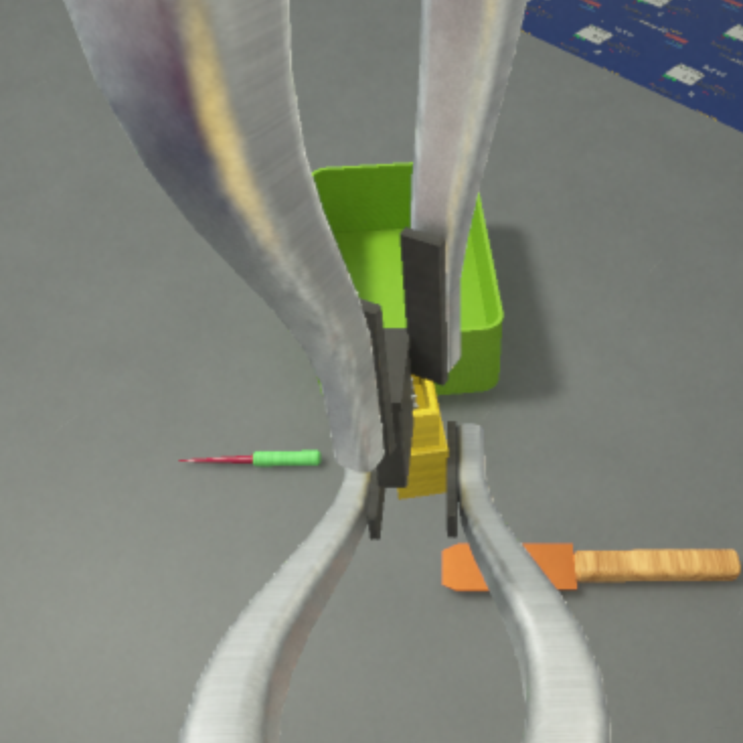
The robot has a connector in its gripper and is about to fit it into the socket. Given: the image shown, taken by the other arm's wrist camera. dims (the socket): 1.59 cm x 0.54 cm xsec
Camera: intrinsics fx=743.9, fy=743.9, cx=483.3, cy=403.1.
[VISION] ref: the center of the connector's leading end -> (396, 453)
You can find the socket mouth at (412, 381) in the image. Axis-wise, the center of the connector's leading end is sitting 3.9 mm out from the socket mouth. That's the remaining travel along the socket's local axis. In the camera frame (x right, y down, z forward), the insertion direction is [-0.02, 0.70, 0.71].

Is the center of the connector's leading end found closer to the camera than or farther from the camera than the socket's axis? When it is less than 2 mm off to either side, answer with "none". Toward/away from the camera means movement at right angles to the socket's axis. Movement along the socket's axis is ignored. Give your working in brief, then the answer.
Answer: Leading end at (396, 453), socket at (412, 381)
Gap along the axis ≈ 3.9 mm
Pushed straight in, it lands at (398, 468)
Its miss has a component of 84.3 px closer to the camera
Scale that way ≈ 3.84 px/mm
Offset = 84.3 / 3.84 = 22.0 mm
Final answer: closer
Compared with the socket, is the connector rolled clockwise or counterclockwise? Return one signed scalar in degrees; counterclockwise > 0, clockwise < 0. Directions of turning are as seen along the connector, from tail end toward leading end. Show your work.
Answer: Across its leading end, its midline runs from (382, 453) to (410, 453)
Matched to the socket, that would run from (382, 455) to (410, 451)
So it's rolled about 12° clockwise
Final answer: -12
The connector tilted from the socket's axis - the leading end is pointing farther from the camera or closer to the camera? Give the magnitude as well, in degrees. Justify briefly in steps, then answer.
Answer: If it were straight, the connector would be seen about 41° from end-on
It's seen about 41° from end-on
Its tail end leans 41 - 41 = 0°
Final answer: 0°
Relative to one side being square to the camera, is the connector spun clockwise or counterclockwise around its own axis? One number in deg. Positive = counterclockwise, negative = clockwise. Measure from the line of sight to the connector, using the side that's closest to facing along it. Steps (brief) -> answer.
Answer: Across its leading end, its midline runs from (382, 453) to (410, 453)
Square to the camera, that would run from (382, 455) to (410, 452)
So it's rolled about 9° clockwise
Final answer: -9
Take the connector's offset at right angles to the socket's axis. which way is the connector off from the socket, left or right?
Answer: left
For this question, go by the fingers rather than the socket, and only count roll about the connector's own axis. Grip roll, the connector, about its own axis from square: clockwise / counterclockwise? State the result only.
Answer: counterclockwise
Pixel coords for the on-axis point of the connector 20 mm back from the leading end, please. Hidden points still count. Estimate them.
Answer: (388, 370)
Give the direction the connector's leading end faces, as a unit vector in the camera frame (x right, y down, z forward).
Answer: [-0.02, 0.70, 0.71]
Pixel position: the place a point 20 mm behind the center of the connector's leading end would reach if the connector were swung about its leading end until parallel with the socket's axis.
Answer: (388, 370)
